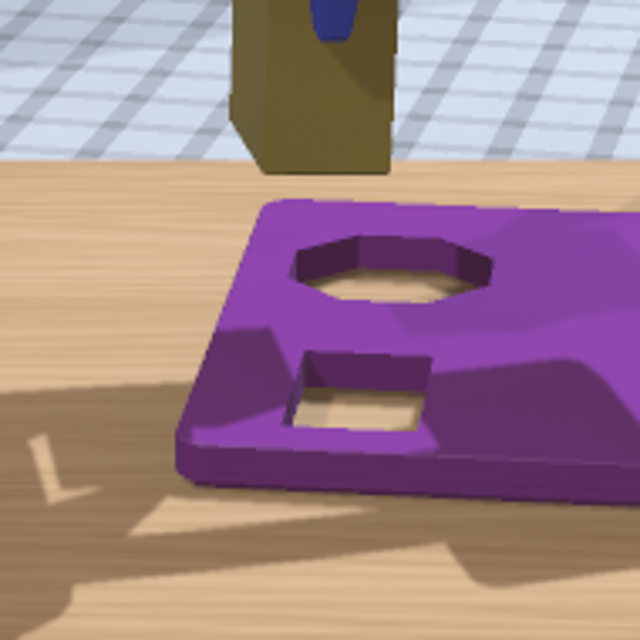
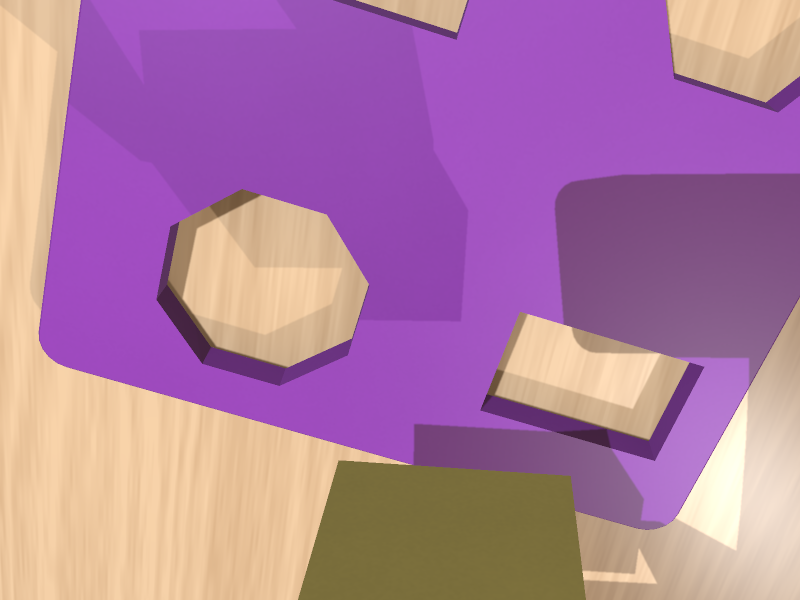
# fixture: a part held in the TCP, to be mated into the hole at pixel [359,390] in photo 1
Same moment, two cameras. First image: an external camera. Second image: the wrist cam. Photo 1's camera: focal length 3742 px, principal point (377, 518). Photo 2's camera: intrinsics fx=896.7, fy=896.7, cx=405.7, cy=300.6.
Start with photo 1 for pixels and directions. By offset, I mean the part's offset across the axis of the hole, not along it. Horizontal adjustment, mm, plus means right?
9.2 mm
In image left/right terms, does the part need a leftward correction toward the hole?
No
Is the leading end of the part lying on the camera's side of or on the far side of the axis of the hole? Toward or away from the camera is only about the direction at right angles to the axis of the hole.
far side
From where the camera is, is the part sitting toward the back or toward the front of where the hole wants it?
back
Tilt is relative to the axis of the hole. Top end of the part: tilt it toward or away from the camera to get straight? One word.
toward
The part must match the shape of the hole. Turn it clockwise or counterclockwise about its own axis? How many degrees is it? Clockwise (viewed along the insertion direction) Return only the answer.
16.0° clockwise
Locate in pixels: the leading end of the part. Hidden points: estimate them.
(307, 148)
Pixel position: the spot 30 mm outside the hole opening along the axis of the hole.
(361, 221)
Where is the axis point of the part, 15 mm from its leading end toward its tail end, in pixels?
(311, 63)
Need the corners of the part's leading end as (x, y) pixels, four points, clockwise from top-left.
(233, 123), (348, 123), (386, 174), (264, 175)
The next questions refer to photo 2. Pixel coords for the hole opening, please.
(589, 389)
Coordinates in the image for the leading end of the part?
(451, 523)
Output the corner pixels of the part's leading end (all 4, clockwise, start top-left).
(343, 461), (565, 476), (554, 583), (345, 567)
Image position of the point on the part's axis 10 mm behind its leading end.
(447, 565)
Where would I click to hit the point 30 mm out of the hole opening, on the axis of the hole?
(612, 487)
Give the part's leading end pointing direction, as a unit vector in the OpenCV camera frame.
[0.10, -0.40, 0.91]
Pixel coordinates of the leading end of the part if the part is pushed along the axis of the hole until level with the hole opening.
(454, 403)
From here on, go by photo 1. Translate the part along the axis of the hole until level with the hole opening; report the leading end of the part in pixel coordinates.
(306, 340)
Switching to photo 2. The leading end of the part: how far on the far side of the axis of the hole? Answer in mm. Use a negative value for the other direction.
0.7
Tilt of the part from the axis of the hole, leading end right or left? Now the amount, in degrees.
1.6° right
